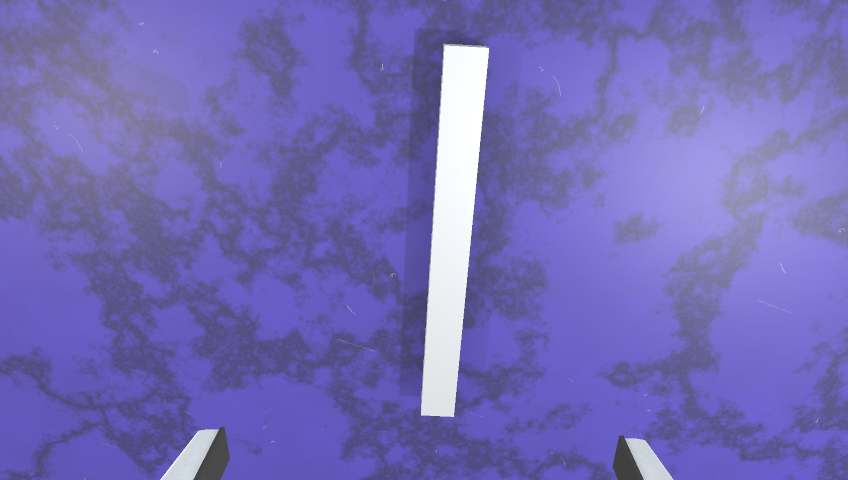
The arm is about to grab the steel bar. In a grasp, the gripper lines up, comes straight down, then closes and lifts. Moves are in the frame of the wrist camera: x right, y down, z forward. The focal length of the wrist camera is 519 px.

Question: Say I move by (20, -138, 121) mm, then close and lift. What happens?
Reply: It swings in the fingers, since they grip too far from its center of mass.

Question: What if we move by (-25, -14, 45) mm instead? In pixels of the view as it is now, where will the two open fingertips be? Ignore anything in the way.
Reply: (203, 349) and (491, 355)

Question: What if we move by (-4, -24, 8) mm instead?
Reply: (223, 341) and (589, 349)

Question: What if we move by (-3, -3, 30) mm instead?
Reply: (255, 395) and (569, 401)

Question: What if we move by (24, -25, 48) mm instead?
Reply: (350, 314) and (633, 320)

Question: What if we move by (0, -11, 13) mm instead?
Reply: (245, 382) and (597, 389)

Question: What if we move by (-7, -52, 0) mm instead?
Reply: (199, 234) and (587, 242)

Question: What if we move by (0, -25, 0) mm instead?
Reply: (227, 342) and (615, 350)
